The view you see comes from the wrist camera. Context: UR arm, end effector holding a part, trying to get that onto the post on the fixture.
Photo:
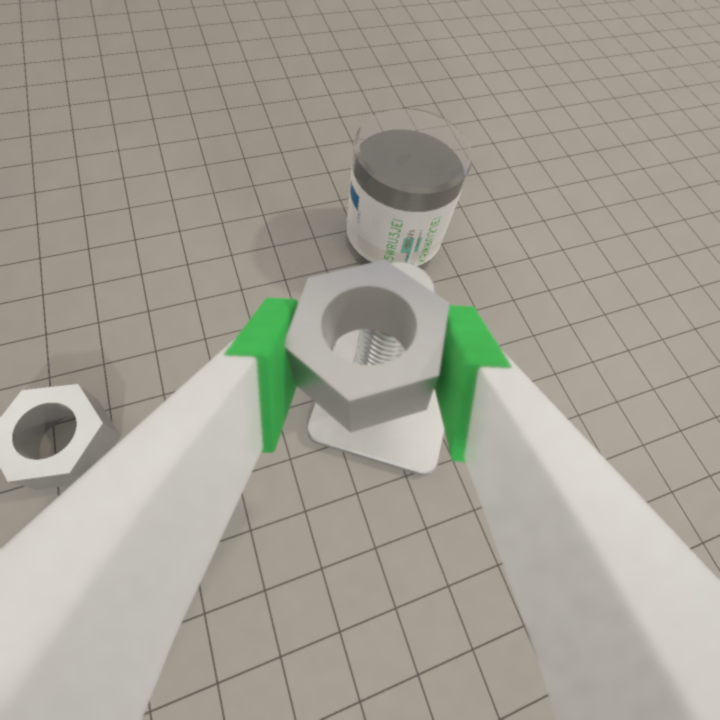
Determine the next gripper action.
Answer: Tilt the part's upper end 6° right and 4° toward the camera, pivoting on its bottom. Shift the part 4.1 mm right and 33.8 mm away from the camera. Then slide it straight on.
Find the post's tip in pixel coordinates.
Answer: (402, 288)
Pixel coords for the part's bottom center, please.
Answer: (367, 363)
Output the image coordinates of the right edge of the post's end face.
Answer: (433, 297)
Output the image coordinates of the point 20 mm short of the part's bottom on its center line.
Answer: (368, 324)
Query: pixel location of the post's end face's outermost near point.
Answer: (395, 314)
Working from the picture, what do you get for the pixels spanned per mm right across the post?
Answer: 2.9
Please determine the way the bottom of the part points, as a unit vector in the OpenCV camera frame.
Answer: [-0.01, 0.51, 0.86]
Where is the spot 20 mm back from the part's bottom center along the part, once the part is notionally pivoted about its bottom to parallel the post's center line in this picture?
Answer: (375, 330)
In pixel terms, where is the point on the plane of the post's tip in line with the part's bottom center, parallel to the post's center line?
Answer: (365, 371)
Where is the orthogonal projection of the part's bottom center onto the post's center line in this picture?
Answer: (406, 277)
